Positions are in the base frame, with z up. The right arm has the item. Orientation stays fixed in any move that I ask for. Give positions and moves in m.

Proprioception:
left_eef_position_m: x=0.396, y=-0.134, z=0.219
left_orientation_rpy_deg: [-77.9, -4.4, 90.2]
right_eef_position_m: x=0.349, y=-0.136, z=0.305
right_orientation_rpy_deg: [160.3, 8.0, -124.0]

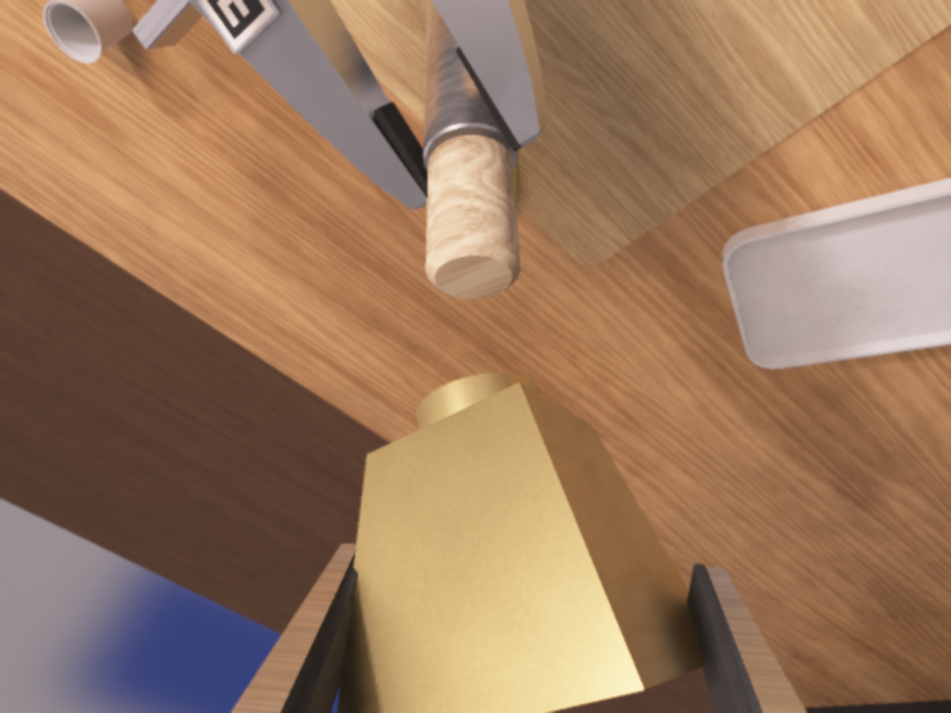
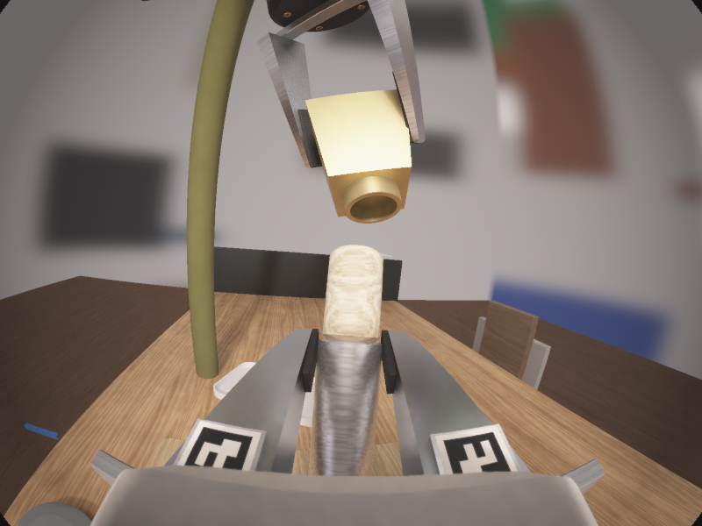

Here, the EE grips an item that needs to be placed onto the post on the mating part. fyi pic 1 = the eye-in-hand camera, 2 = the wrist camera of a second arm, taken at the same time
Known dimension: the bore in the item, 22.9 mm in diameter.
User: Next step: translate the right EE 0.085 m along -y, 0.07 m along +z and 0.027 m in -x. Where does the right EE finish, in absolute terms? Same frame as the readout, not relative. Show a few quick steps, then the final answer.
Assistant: Now at x=0.349, y=-0.136, z=0.305
Move by x=-0.027, y=-0.085, z=0.070
x: 0.349 - 0.027 = 0.322
y: -0.136 - 0.085 = -0.221
z: 0.305 + 0.070 = 0.375
=> x=0.322, y=-0.221, z=0.375

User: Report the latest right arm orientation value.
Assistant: [160.3, 8.0, -124.0]
